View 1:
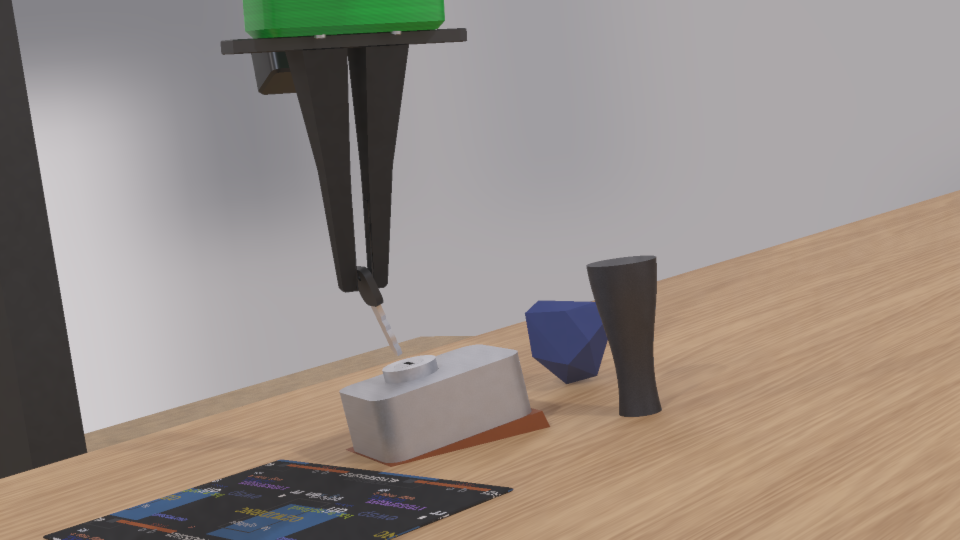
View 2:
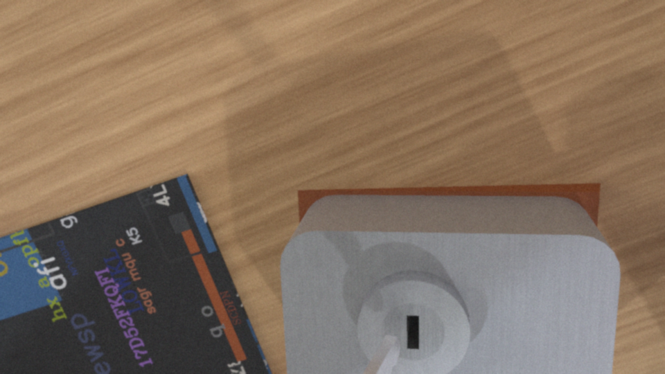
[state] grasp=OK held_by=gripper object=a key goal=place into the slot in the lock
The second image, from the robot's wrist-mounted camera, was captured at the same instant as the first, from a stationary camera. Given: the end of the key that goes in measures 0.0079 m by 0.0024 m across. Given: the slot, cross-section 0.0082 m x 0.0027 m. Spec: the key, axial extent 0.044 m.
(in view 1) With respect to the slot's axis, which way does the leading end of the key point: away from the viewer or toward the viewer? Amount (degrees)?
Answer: 4 deg away
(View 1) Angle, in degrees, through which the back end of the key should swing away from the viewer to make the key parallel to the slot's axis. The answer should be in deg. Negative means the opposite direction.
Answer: 4
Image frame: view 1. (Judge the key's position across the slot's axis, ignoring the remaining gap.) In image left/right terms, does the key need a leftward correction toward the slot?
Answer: No
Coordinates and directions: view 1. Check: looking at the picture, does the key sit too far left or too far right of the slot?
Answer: Too far left
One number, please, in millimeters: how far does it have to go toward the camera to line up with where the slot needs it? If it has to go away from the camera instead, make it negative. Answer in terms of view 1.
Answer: -1.8 mm
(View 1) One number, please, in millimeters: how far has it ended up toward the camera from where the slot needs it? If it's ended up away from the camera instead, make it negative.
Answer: +1.8 mm
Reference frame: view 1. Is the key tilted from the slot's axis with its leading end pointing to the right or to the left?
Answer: right
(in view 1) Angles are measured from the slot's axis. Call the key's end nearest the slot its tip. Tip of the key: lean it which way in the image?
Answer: Left
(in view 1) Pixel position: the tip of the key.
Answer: (399, 354)
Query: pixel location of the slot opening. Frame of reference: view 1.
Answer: (408, 363)
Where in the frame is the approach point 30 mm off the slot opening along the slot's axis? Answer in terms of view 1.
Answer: (393, 299)
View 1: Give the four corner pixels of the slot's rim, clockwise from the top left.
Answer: (402, 363), (407, 361), (415, 363), (409, 365)
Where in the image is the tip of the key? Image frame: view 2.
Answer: (394, 345)
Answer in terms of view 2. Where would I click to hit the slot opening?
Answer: (412, 332)
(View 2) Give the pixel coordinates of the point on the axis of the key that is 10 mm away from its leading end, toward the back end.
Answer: (381, 369)
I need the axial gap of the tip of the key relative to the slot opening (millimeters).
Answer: 5.3
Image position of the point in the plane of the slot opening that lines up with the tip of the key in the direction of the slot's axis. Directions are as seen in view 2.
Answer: (396, 333)
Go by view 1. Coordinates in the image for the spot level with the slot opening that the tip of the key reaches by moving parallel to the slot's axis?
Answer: (402, 365)
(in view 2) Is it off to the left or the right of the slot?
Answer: left
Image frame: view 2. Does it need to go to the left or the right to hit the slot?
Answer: right
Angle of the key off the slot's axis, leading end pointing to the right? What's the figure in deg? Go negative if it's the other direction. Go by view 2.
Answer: 12
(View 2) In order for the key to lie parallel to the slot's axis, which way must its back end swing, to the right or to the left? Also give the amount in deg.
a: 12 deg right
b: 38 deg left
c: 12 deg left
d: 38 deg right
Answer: a
